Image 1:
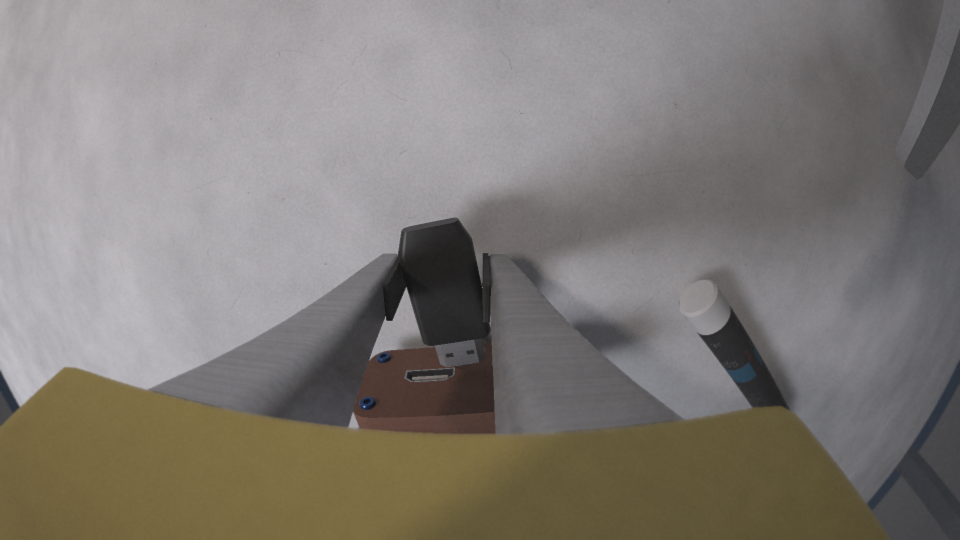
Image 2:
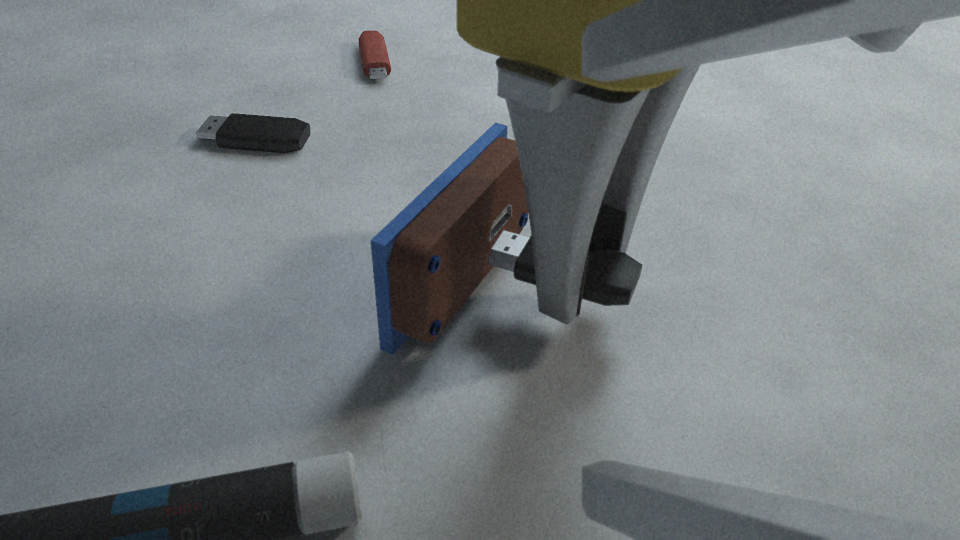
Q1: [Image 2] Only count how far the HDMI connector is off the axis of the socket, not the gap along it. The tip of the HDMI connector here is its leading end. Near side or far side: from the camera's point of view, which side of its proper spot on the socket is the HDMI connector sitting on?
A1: Near side

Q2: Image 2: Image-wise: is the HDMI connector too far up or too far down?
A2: Too far down

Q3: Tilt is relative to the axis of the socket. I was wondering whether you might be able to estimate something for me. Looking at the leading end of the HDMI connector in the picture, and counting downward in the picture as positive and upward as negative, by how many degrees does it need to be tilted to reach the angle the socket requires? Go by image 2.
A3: -2.9°

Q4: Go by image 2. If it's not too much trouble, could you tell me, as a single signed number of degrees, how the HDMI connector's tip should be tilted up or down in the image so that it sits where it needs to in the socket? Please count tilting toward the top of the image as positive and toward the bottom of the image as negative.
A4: +2.9°

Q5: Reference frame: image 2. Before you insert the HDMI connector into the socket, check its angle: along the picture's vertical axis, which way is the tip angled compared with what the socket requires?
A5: Down

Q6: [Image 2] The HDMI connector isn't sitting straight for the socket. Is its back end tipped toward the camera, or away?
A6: Away

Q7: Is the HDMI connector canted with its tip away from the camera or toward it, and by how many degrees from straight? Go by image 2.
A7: Tip toward the camera, 3.5°
